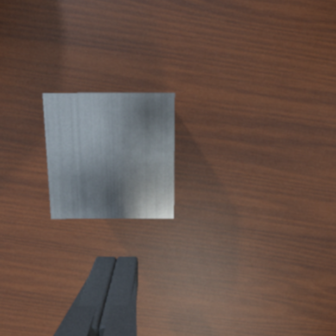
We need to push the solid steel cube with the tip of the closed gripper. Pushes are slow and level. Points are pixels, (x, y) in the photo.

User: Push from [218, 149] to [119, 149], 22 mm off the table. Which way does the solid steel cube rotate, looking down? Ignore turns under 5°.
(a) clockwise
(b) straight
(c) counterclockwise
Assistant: b
